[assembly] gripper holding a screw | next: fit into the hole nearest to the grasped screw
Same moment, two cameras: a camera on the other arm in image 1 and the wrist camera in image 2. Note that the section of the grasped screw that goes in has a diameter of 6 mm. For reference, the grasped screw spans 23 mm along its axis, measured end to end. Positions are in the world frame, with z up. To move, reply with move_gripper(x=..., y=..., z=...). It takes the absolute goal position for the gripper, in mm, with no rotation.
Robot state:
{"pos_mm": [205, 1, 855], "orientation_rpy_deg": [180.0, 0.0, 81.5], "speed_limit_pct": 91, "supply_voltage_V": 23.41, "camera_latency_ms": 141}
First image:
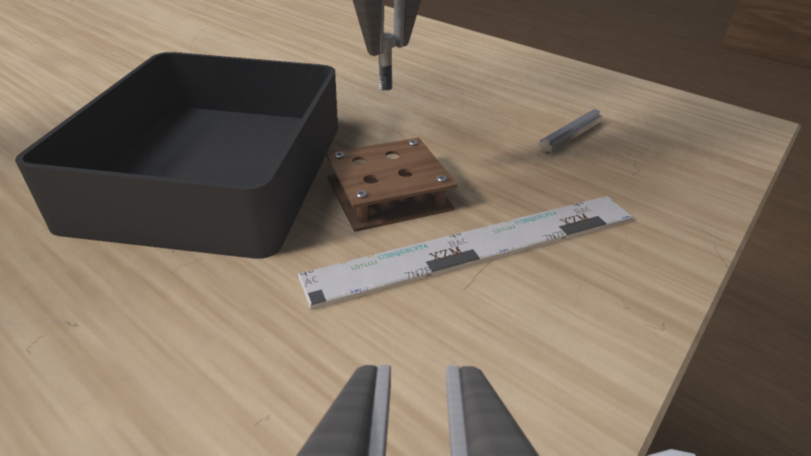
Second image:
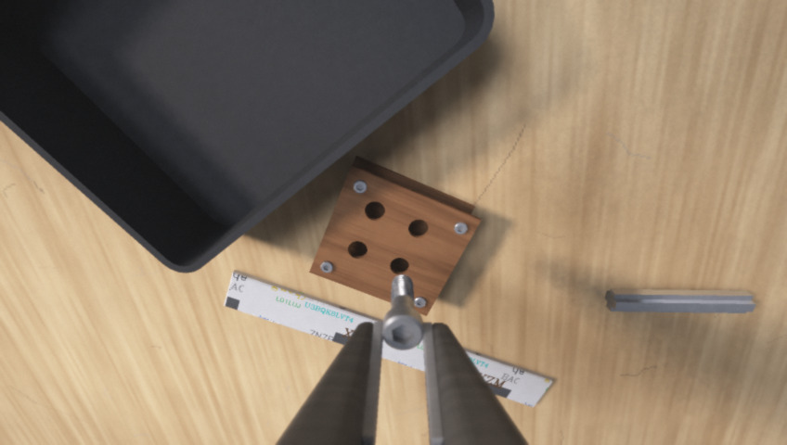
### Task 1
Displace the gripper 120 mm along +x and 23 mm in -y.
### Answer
move_gripper(x=325, y=-22, z=855)
